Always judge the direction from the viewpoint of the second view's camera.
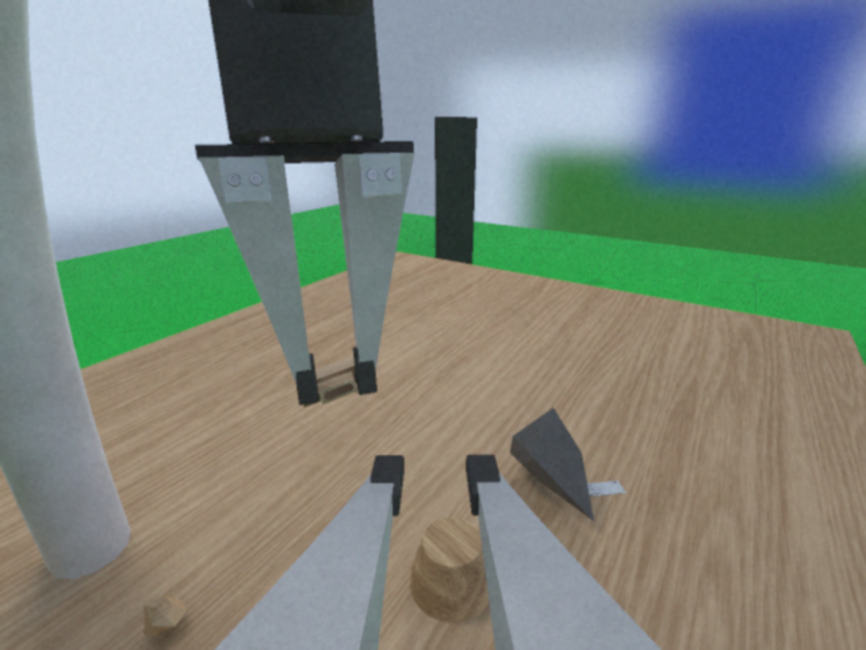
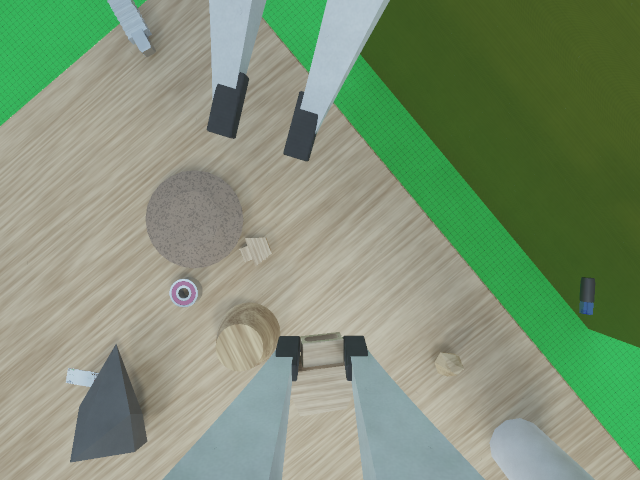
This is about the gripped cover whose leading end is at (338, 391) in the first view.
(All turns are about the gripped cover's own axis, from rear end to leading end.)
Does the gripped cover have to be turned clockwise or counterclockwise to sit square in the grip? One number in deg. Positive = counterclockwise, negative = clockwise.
-12.4
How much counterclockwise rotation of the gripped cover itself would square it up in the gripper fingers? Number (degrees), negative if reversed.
-12.4
